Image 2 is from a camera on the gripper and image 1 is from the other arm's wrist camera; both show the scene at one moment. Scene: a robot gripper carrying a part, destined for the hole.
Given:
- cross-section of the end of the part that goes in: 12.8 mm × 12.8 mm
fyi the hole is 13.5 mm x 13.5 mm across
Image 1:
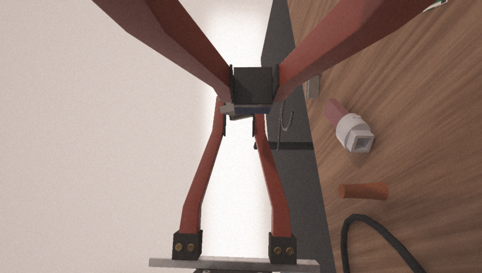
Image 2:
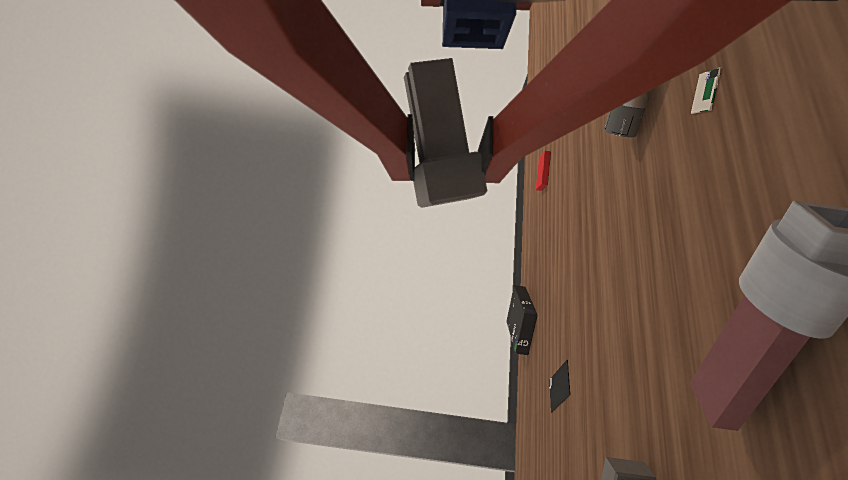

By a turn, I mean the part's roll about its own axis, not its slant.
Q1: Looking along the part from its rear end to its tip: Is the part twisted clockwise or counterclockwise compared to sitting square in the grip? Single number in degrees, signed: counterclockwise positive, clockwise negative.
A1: -13
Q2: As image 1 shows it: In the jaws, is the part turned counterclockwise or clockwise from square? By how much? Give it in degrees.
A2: counterclockwise, 13°
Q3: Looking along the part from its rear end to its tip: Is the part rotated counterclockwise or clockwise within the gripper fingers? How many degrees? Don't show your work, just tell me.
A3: clockwise, 13°
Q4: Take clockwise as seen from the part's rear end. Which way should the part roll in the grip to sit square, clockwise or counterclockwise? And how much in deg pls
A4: counterclockwise, 13°
